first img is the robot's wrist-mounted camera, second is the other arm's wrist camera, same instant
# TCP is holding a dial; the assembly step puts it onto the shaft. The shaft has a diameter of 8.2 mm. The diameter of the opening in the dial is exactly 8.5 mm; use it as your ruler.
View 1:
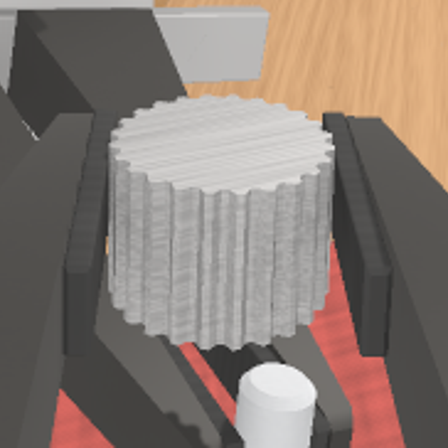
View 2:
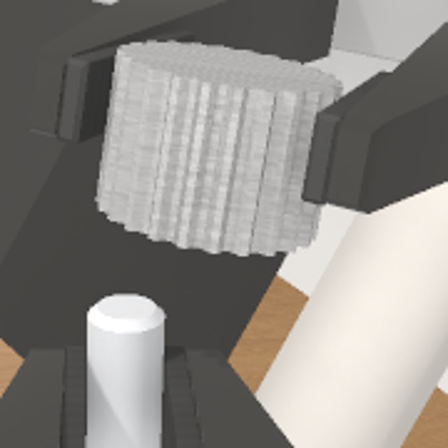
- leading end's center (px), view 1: (218,282)
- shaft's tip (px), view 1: (279,379)
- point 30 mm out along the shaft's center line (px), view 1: (313,108)
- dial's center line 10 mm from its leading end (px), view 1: (220,192)
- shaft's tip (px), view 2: (126,306)
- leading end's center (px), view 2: (205,215)
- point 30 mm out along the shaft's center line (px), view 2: (133,29)
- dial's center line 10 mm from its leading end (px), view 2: (220,121)
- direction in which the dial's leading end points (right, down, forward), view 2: [-0.14, 0.97, 0.20]
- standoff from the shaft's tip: 11.1 mm
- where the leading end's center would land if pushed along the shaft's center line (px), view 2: (201,314)
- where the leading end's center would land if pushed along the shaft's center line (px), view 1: (205,382)

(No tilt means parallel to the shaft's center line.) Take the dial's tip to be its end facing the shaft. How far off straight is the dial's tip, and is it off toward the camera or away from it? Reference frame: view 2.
3°, toward the camera

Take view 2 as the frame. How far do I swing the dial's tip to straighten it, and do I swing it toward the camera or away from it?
3°, away from the camera

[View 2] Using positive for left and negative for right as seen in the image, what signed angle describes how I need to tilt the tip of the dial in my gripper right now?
-7°

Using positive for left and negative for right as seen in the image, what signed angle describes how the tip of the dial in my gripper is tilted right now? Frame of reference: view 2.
7°

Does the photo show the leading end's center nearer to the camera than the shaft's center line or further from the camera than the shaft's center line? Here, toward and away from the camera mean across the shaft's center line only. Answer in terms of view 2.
nearer

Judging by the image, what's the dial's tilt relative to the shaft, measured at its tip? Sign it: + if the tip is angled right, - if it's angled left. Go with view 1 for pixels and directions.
5°

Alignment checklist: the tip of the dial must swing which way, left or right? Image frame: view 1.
left
